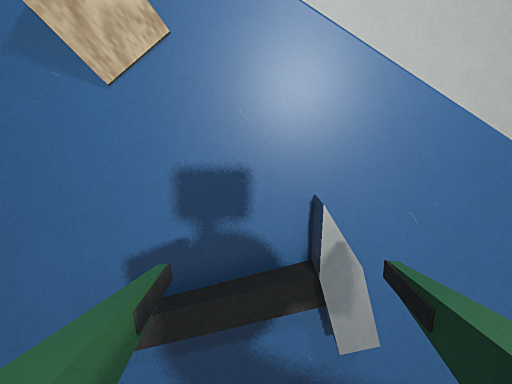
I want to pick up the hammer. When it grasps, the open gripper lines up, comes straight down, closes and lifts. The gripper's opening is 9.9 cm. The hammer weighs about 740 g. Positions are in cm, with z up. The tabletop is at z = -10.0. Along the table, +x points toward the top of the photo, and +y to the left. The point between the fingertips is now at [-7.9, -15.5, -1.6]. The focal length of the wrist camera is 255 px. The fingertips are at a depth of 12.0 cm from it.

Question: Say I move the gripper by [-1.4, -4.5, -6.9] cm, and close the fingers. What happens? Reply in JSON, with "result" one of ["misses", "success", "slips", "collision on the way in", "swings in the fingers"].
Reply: {"result": "swings in the fingers"}

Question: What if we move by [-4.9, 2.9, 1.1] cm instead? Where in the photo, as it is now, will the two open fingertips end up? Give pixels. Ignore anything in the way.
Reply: [112, 375] and [320, 375]

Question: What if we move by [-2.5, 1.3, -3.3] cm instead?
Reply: [172, 279] and [332, 278]

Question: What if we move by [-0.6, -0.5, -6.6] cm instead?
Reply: [210, 230] and [347, 228]

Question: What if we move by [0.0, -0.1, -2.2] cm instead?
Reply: [187, 250] and [366, 248]

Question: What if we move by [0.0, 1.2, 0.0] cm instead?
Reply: [147, 270] and [357, 268]

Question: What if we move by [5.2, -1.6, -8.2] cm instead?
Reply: [226, 150] and [361, 146]

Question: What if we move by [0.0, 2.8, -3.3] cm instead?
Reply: [144, 241] and [309, 239]
